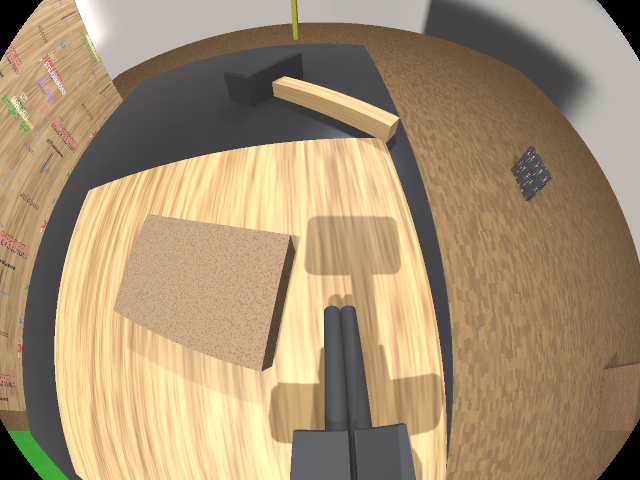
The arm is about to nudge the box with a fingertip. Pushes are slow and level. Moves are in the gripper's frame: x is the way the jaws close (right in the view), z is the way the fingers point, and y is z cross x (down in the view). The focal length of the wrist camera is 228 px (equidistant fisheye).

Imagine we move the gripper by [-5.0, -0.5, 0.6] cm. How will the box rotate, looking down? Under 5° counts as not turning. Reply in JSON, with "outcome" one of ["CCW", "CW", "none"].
{"outcome": "none"}

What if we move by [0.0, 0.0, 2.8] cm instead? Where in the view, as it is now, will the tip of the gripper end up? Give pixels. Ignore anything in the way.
[336, 281]
